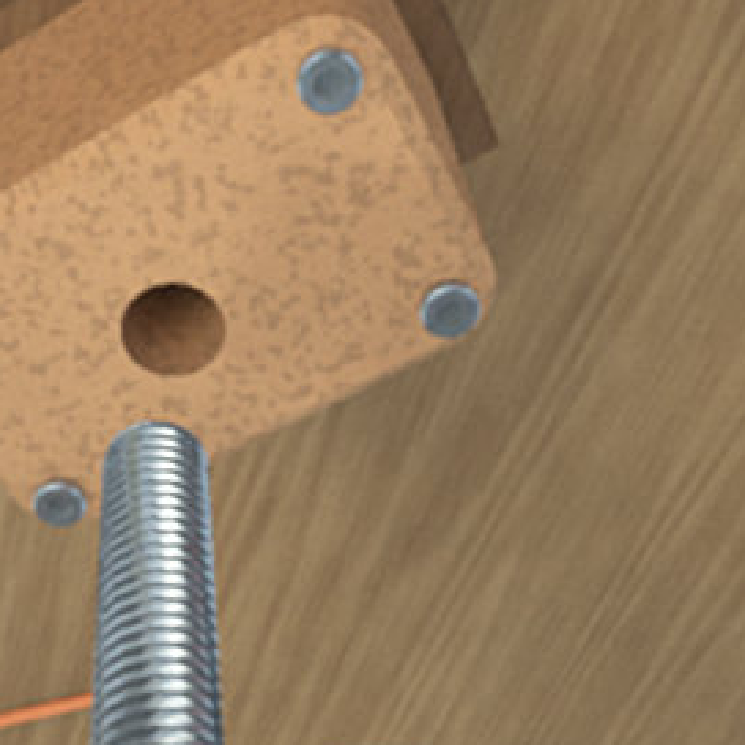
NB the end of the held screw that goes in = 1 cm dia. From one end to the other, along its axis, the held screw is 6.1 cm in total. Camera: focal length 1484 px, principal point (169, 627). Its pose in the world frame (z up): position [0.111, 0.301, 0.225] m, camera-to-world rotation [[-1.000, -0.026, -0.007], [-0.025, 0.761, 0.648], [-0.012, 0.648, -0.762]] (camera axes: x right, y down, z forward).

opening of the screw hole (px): (172, 330)
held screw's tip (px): (155, 462)
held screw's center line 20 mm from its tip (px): (156, 598)
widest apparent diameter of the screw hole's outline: 106 px
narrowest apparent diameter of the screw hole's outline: 94 px
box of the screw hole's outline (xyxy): [120, 282, 225, 376]
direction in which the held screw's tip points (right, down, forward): [-0.01, -0.64, 0.76]
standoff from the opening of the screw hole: 19.2 mm
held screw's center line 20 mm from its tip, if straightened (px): (150, 599)
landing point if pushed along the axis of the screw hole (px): (159, 356)
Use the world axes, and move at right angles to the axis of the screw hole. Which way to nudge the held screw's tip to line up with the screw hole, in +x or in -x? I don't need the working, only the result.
-x
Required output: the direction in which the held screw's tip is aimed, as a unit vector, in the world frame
[0.02, 0.01, -1.00]
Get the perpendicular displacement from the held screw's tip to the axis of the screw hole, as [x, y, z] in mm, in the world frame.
[-1.3, -3.0, 0.0]
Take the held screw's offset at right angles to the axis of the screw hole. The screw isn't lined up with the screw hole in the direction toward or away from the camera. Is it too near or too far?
Too far
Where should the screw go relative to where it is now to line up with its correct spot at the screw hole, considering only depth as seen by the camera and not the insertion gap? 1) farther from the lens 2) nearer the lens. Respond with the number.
2
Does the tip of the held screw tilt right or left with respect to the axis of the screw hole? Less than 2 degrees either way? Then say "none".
none
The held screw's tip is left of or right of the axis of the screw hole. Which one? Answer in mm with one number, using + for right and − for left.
-1.3
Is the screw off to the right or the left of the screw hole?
It's off to the left.
